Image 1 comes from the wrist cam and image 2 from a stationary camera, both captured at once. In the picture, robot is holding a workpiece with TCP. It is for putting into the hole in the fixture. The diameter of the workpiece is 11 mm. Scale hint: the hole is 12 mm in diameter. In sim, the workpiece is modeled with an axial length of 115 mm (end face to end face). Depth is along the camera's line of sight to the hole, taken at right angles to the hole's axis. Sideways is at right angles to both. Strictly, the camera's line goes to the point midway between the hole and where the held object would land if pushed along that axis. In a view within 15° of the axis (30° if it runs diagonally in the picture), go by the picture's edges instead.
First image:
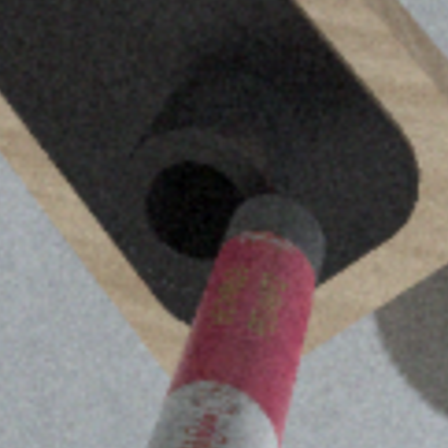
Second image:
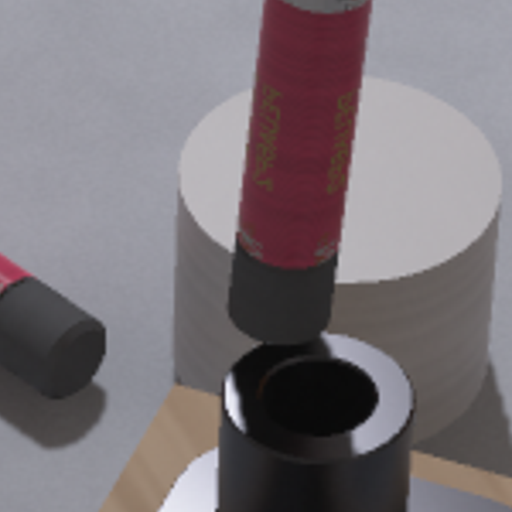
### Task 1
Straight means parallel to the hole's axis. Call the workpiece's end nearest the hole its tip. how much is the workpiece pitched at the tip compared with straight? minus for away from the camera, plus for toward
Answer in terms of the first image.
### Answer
+4°
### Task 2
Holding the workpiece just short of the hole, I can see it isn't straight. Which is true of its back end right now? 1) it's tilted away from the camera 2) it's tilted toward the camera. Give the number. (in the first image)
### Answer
1
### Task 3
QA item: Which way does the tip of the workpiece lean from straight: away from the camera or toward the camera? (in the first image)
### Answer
The tip leans 4° toward the camera.
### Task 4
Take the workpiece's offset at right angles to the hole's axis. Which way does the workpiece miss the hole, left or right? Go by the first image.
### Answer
right
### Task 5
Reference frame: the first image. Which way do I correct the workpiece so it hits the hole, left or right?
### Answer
left
